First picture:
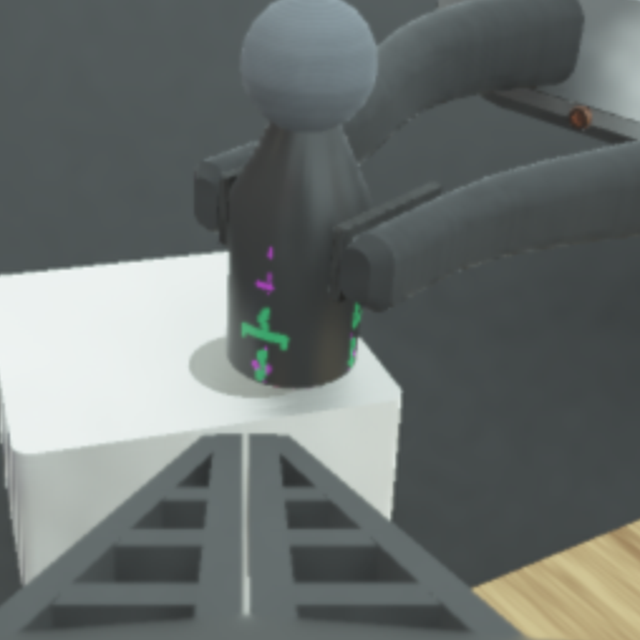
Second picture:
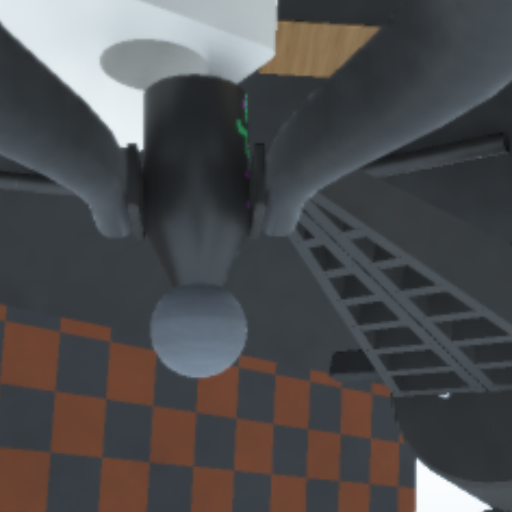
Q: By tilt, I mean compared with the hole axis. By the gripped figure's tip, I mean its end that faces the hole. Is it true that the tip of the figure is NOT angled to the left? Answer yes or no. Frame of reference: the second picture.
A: no
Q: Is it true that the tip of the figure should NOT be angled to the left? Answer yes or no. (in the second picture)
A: yes
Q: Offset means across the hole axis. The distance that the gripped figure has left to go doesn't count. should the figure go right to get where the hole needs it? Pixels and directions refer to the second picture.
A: no
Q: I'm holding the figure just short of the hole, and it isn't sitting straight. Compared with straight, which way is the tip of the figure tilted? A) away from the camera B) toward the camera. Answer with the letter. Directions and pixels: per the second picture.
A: B
